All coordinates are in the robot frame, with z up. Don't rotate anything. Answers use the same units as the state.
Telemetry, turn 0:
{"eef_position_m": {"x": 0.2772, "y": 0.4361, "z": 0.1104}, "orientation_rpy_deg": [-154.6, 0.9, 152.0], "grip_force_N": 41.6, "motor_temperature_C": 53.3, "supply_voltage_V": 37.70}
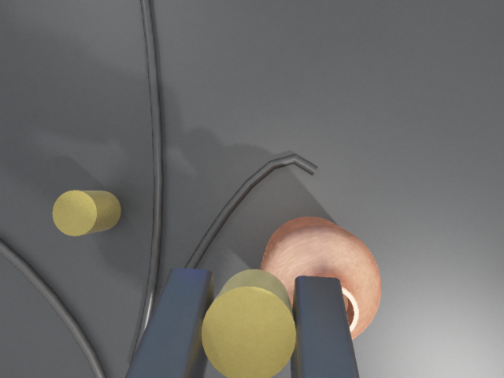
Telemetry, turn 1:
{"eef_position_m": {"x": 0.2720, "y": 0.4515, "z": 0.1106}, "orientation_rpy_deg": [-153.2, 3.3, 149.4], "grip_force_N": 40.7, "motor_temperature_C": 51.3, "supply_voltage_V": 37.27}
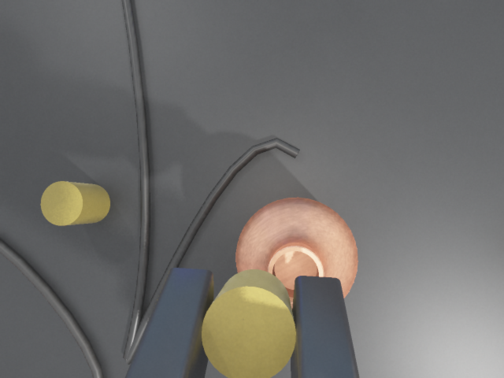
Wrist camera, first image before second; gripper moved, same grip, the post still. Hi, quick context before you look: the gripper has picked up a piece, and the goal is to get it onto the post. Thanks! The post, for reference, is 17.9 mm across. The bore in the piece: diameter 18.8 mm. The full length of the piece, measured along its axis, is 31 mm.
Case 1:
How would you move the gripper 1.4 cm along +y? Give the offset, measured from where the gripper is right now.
{"x": 0.0000, "y": 0.0140, "z": 0.0000}
